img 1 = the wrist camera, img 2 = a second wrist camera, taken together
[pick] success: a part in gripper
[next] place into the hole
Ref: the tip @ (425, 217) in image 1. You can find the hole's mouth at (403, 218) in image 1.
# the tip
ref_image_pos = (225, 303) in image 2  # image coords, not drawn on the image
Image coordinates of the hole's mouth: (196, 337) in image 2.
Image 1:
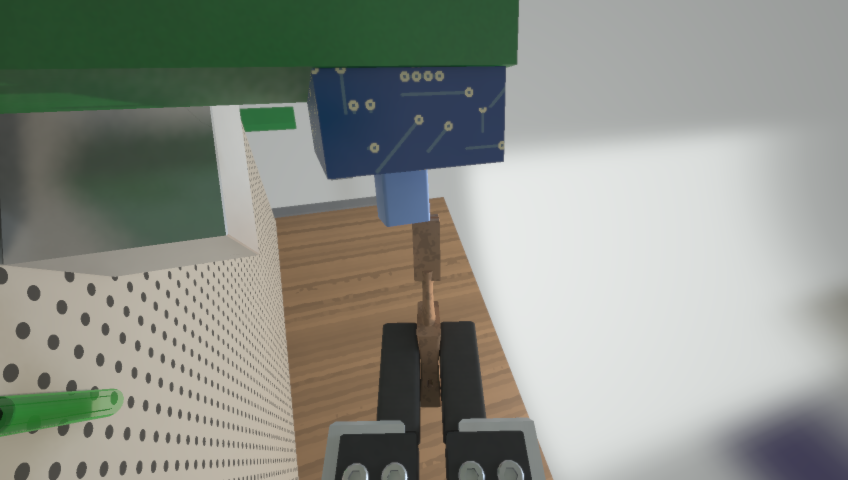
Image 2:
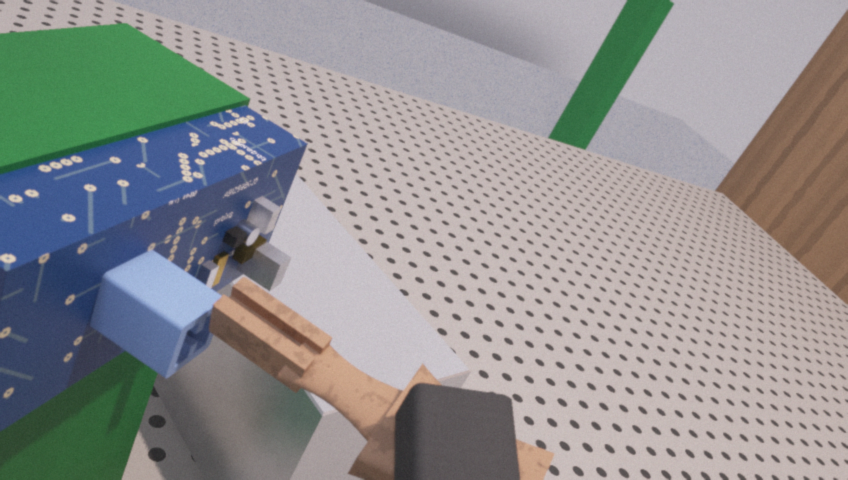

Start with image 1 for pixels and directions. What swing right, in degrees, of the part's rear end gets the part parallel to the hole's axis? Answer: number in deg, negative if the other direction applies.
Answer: +2
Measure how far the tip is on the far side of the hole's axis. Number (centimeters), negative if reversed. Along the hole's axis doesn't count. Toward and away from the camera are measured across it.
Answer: +0.42
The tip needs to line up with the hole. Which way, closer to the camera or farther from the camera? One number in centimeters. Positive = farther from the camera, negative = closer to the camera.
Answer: -0.42
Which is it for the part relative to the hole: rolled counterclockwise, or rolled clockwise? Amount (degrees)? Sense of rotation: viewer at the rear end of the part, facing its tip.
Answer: counterclockwise, 18°
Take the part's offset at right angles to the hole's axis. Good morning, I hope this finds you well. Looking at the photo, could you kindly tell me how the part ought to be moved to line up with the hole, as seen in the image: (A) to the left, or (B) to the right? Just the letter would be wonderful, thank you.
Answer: A
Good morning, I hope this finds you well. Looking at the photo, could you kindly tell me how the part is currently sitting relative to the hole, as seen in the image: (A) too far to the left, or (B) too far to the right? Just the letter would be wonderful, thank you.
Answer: B
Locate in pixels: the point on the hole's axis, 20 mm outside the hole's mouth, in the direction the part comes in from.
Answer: (408, 291)
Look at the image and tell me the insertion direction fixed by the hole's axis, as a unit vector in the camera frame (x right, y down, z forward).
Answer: [-0.05, -0.94, -0.33]
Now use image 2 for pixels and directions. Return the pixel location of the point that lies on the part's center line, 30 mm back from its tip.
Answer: (390, 418)
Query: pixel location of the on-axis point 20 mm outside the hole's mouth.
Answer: (305, 411)
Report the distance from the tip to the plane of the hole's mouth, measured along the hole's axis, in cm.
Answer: 0.13 cm
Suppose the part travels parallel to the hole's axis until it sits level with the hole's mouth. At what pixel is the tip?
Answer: (218, 298)
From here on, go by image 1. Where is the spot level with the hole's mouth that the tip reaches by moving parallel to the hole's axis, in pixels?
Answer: (425, 212)
